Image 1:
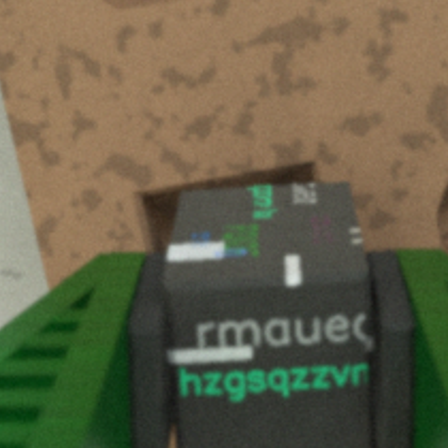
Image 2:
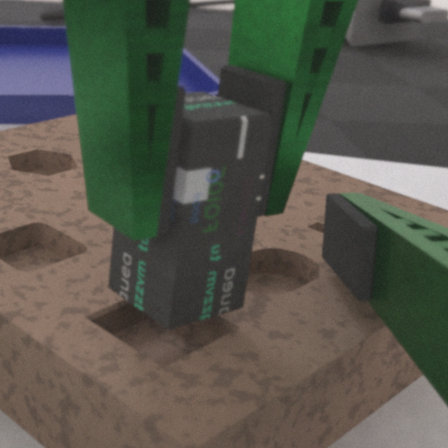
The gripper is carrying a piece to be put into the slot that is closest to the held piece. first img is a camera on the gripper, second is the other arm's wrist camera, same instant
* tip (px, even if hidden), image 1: (270, 265)
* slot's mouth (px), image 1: (242, 265)
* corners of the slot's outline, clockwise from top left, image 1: (140, 197), (311, 168), (342, 331), (175, 358)
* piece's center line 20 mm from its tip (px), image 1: (271, 328)
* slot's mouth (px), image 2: (162, 322)
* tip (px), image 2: (174, 300)
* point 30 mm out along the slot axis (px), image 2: (178, 147)
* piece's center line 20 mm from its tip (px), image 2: (188, 184)
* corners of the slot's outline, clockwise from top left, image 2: (89, 317), (161, 286), (234, 326), (163, 364)
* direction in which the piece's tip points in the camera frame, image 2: [-0.08, 0.93, 0.36]
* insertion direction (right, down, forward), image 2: [-0.05, 0.91, 0.41]
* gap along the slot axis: 2.9 mm
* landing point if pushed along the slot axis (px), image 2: (173, 315)
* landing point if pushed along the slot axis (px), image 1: (271, 256)
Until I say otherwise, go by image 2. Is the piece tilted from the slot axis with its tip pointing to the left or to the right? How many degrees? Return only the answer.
left, 1 degree
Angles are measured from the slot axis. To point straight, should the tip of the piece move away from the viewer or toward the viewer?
away
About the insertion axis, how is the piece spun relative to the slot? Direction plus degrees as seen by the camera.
CW 7°
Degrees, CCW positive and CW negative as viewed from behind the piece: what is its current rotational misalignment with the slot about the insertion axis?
-7°
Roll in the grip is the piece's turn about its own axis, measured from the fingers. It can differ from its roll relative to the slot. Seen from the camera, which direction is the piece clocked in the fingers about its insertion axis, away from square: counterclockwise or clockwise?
counterclockwise
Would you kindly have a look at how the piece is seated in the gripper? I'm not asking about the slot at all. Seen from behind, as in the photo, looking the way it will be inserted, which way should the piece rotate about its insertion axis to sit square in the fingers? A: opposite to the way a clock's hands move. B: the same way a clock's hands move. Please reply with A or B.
B
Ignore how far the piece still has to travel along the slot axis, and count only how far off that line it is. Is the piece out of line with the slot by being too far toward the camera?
No
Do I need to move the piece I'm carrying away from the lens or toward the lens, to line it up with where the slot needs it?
I need to move it toward the lens.
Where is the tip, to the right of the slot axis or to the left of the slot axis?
right
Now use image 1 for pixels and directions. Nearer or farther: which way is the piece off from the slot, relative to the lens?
Nearer
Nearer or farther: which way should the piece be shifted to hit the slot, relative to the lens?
Farther
